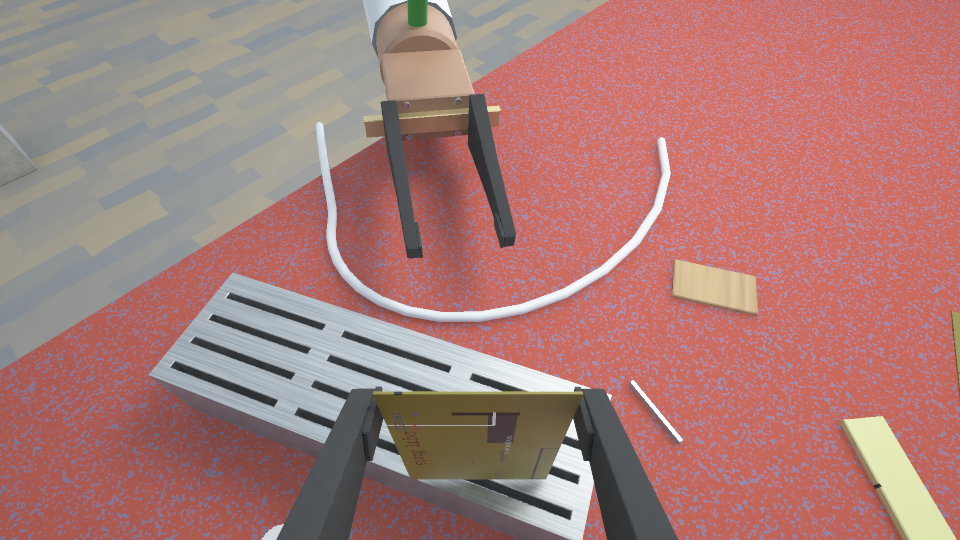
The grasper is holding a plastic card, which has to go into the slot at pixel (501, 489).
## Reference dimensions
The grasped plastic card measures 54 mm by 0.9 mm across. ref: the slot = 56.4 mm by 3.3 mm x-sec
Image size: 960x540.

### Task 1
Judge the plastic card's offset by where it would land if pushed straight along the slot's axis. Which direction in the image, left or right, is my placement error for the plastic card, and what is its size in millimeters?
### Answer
Left, 9.3 mm

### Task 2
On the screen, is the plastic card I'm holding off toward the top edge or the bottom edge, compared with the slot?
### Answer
top

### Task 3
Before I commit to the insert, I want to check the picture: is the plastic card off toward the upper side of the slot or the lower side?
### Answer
It's off toward the upper side in the picture.

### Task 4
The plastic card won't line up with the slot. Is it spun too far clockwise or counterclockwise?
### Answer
It's spun 19.6° too far counterclockwise.

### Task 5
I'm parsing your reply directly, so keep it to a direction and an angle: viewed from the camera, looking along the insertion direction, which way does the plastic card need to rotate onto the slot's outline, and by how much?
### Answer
clockwise 19.6°

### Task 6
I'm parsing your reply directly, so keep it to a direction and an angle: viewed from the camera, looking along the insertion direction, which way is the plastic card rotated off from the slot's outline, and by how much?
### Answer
counterclockwise 19.6°
